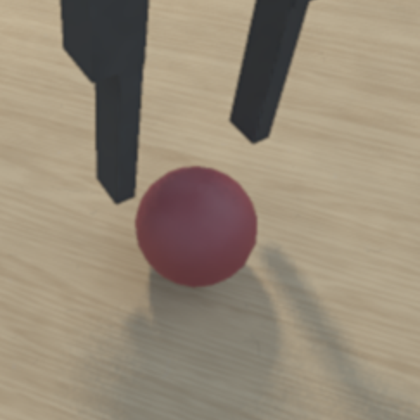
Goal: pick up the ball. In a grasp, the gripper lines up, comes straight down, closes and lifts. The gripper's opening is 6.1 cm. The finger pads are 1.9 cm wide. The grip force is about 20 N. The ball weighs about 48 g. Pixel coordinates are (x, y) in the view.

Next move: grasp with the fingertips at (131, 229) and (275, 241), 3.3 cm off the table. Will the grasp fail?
No.
